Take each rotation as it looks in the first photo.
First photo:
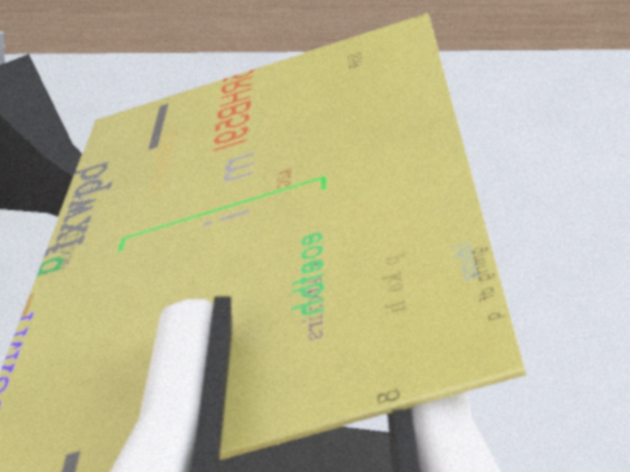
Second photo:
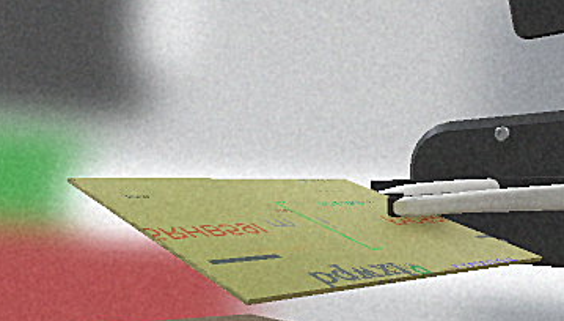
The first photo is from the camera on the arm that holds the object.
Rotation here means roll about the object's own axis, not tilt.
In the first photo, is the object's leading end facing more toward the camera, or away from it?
Away

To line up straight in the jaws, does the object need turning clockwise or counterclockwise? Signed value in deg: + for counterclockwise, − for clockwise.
-19

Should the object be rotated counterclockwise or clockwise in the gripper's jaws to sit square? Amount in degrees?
Clockwise, 19°
